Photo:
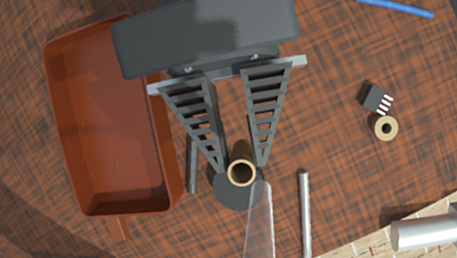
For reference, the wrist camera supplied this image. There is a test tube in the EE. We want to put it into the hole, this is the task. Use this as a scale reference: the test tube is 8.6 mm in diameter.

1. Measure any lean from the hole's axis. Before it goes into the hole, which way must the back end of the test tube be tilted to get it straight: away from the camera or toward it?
The back end must be tilted 2° away from the camera.
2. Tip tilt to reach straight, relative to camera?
2° toward the camera.
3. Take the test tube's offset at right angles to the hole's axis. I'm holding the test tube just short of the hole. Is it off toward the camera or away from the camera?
It's off toward the camera.
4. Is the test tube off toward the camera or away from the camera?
toward the camera
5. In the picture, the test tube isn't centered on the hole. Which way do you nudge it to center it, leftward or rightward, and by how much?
Leftward, 9 mm
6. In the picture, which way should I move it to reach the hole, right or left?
left
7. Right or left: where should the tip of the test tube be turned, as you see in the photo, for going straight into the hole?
left
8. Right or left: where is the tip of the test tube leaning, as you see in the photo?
right
